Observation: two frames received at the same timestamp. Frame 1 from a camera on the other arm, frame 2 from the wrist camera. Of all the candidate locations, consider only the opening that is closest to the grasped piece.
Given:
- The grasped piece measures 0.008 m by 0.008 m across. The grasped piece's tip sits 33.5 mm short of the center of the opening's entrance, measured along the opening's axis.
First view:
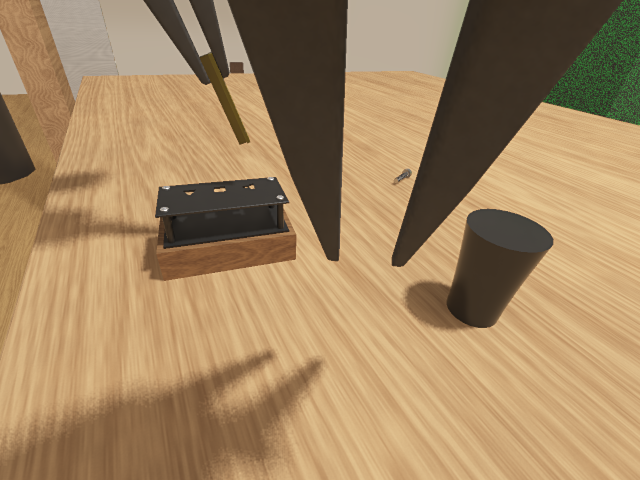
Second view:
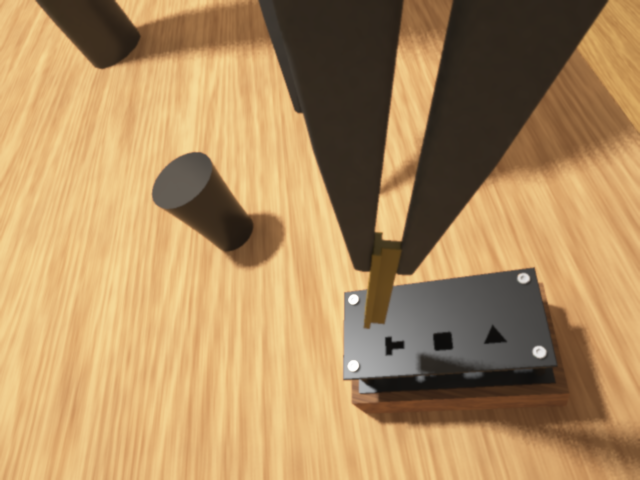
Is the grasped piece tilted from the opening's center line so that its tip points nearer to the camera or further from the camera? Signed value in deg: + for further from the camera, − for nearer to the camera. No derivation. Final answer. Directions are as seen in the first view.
2

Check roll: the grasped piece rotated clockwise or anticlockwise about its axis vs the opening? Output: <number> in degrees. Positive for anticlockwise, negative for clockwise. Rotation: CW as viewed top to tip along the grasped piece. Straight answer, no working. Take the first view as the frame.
-5

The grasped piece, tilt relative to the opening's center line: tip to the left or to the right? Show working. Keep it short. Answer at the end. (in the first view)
Tip at (244, 142)
50 mm back along its center line: (211, 67)
If it were straight, that would be at (238, 62)
The difference has a component of 28.1 px to the left
At about 1.69 px/mm, that's 28.1 / 1.69 = 16.6 mm
Its top leans asin(16.6 / 50) = 19° that way, so its tip points to the right
So: right

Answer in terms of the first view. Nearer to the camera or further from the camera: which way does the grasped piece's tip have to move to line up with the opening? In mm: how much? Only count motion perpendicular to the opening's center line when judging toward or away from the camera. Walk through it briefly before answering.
The first view: tip at (244, 142), opening at (248, 186)
The second view: tip at (374, 320), opening at (394, 345)
Let g be the gap along the axis, d the offset away from the first view's camera, and s the offset to the right in the first view
s ≈ -0.2 mm
In the first view it looks 30.7 mm out along the axis: 0.9 g + 0.43 d = 30.7
In the second view it looks 12.2 mm out along the axis: 0.39 g - 0.71 d + 0.59 s = 12.2
Solving: g = 33.6 mm, d = 1.1 mm
So: 1.1 mm nearer
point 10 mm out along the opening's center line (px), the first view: (247, 174)
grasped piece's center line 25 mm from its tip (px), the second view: (379, 292)
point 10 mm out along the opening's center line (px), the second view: (389, 337)
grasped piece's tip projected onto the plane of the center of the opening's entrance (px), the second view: (395, 347)
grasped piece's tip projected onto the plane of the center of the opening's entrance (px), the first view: (248, 185)
